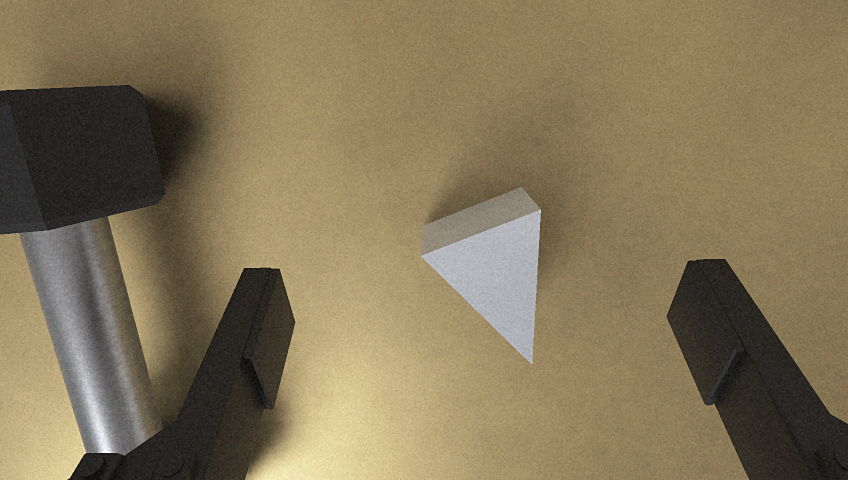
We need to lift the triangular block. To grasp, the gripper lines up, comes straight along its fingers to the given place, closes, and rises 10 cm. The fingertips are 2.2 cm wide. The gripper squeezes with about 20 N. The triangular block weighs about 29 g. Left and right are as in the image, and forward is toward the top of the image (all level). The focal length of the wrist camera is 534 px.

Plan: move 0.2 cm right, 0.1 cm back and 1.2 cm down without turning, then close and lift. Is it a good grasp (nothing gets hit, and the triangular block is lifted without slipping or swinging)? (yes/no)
no

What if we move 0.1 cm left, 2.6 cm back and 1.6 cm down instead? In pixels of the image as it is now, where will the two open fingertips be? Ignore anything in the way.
[305, 352] and [641, 347]

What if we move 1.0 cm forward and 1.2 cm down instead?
[297, 248] and [662, 240]

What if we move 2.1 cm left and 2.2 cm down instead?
[241, 269] and [578, 263]
